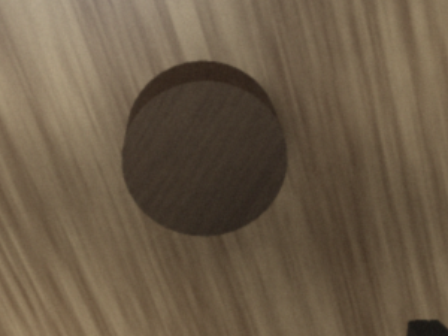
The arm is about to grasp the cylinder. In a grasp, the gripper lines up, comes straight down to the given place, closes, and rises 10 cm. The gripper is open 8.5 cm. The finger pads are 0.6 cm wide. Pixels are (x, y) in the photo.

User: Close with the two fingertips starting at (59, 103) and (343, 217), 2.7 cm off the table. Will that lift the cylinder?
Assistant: No
